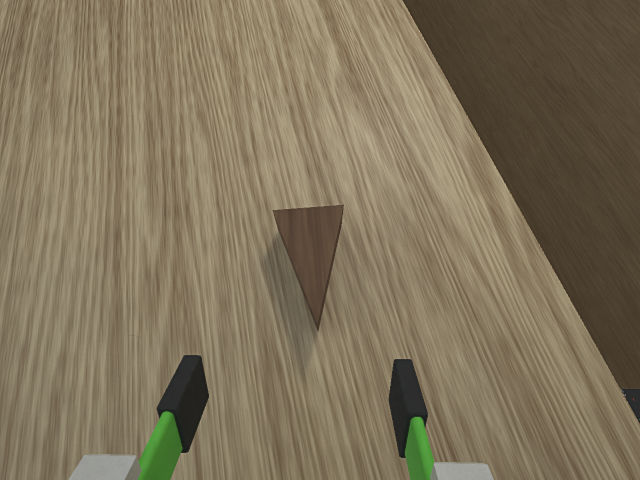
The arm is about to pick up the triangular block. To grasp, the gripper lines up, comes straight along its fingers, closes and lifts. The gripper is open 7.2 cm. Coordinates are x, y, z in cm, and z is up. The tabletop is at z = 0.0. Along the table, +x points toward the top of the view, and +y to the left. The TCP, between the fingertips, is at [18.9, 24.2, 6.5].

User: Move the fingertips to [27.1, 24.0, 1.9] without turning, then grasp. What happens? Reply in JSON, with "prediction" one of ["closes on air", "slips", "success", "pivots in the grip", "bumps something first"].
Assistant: {"prediction": "success"}
